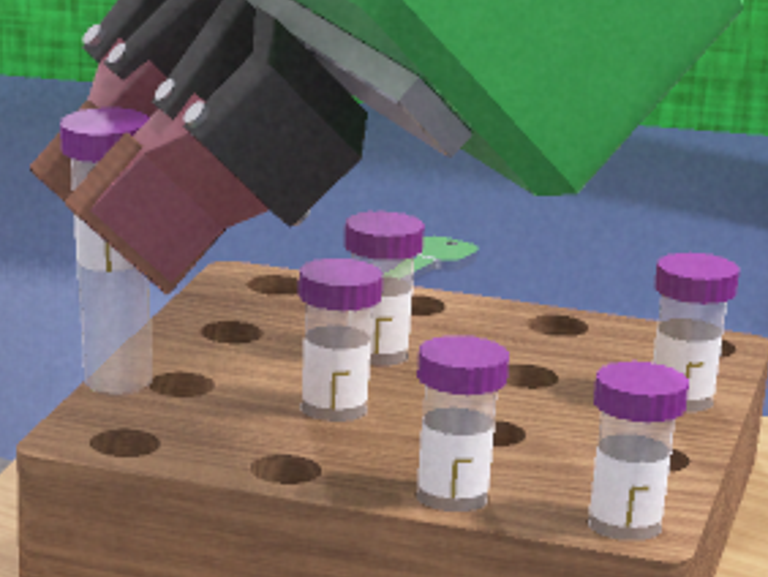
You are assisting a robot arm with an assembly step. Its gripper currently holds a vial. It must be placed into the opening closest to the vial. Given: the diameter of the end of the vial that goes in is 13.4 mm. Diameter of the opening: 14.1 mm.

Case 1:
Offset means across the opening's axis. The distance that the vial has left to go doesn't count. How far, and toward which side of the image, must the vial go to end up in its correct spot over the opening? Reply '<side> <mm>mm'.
right 1.3mm
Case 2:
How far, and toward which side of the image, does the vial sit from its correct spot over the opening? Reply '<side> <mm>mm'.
left 1.3mm
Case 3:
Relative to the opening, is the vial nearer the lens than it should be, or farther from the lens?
Farther
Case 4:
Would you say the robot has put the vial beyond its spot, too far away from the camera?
Yes
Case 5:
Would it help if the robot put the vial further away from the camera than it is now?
No
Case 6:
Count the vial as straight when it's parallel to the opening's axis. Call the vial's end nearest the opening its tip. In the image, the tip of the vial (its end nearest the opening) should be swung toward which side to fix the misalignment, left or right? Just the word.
left
